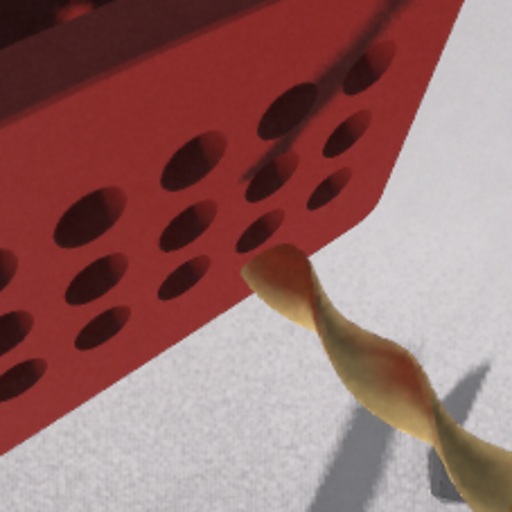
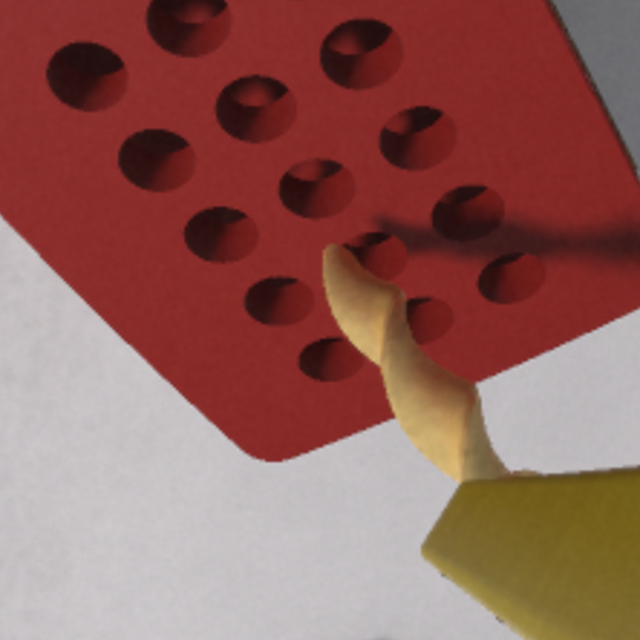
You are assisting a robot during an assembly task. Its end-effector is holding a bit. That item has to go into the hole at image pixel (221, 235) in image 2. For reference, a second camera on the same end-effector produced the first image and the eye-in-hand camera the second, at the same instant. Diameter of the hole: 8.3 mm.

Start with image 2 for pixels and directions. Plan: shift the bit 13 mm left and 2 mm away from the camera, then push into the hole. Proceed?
Not yet. Tilt the bit's rear end 13.1° left and 14.2° away from the camera, pivoting on its leading end. Then make that move, and push it straight in.
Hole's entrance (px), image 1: (184, 278)
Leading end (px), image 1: (267, 259)
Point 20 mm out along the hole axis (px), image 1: (287, 400)
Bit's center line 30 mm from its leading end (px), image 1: (452, 441)
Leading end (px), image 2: (344, 268)
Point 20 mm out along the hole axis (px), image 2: (218, 369)
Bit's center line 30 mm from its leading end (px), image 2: (458, 434)
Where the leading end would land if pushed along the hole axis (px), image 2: (338, 217)
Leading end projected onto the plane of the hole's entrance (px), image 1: (221, 206)

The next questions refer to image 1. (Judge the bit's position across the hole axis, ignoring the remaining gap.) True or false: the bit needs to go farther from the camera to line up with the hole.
True

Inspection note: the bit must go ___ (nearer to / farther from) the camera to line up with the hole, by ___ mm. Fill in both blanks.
Farther from, 10 mm
